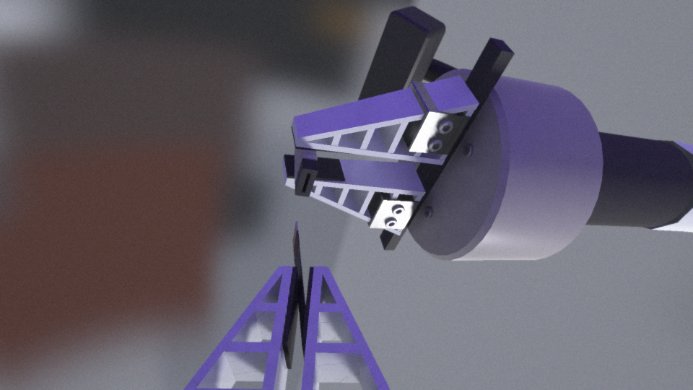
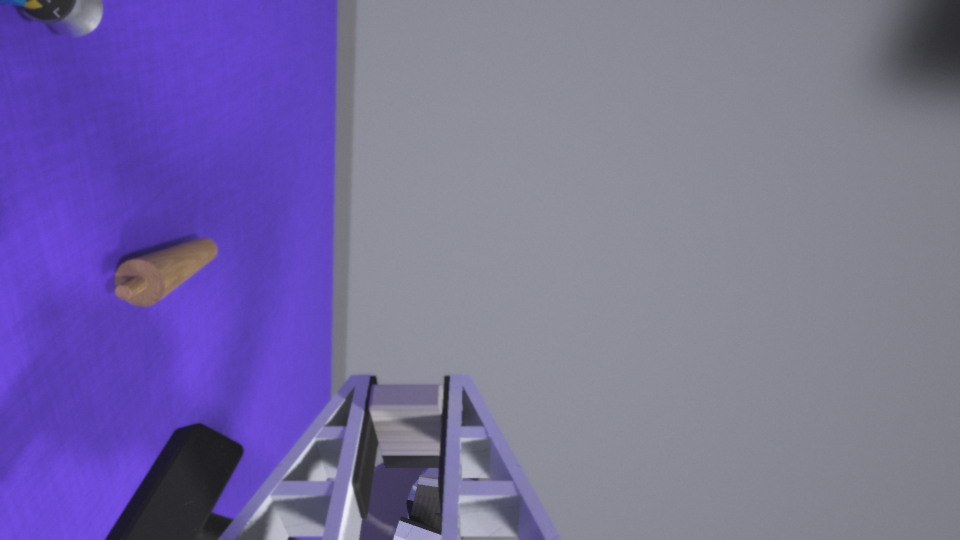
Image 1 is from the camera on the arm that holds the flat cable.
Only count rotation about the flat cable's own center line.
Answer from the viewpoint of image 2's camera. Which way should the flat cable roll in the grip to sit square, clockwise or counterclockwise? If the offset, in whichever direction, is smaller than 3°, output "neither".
Clockwise
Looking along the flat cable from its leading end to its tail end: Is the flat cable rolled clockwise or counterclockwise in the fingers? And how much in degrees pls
11° counterclockwise
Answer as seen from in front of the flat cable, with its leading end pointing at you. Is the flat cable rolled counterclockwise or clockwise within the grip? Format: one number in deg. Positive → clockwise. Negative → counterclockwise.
-11
